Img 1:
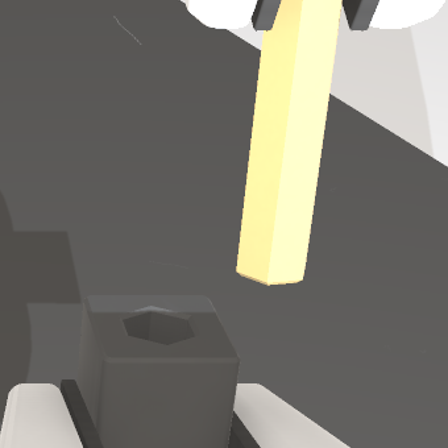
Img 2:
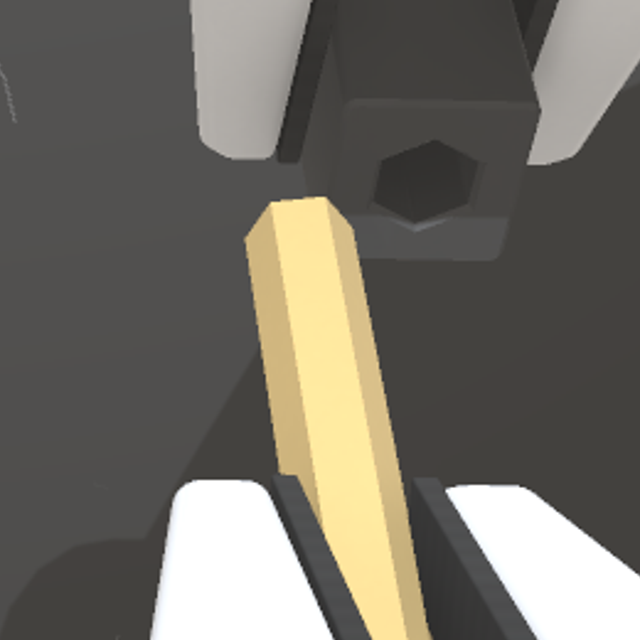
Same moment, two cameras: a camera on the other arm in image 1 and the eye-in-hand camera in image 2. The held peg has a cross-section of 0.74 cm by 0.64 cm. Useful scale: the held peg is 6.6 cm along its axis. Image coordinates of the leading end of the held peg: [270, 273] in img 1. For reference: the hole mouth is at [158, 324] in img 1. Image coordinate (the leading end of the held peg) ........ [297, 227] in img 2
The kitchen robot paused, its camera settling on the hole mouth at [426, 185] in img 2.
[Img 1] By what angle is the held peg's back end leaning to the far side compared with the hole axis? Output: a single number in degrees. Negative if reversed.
+1

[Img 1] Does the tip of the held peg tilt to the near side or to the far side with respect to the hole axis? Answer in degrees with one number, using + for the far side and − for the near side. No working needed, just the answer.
-1

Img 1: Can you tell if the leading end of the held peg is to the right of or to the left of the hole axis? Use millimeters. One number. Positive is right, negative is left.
+10

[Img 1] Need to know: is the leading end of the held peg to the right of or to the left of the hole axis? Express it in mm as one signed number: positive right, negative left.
+10
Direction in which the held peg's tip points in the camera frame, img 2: [-0.02, -0.75, 0.66]
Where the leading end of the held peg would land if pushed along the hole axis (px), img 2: [287, 163]

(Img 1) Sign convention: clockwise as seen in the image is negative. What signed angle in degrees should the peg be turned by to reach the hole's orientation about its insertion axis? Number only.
21
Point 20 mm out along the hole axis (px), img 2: [468, 385]
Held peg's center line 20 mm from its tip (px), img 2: [334, 443]
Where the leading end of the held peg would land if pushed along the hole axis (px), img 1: [261, 332]

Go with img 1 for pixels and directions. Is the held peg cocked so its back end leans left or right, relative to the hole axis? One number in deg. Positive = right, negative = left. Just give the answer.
-1

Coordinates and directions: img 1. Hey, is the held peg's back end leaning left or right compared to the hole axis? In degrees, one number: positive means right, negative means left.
-1
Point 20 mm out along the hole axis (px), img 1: [179, 143]

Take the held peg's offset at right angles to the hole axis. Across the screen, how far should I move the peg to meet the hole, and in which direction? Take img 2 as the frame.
9 mm to the right

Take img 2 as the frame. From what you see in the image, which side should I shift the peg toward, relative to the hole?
The right
